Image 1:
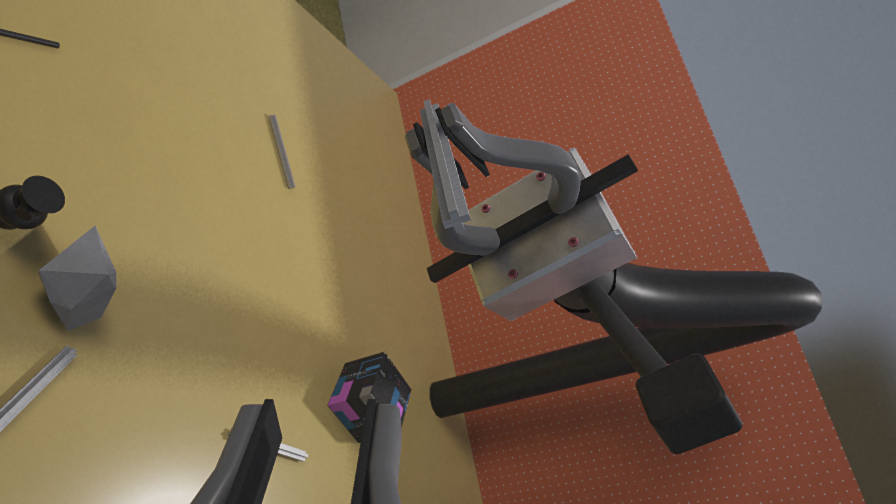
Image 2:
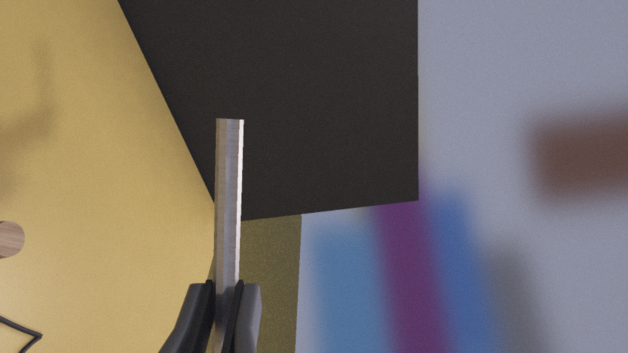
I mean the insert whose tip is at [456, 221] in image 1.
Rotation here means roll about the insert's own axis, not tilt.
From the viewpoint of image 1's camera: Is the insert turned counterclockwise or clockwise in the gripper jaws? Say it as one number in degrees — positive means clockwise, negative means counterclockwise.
16
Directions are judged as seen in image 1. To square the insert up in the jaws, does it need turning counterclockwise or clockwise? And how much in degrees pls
16 degrees counterclockwise
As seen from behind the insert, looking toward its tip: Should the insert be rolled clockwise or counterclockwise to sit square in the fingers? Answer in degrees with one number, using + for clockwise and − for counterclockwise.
16
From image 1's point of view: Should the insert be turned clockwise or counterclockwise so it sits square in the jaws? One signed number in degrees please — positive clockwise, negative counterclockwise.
-16
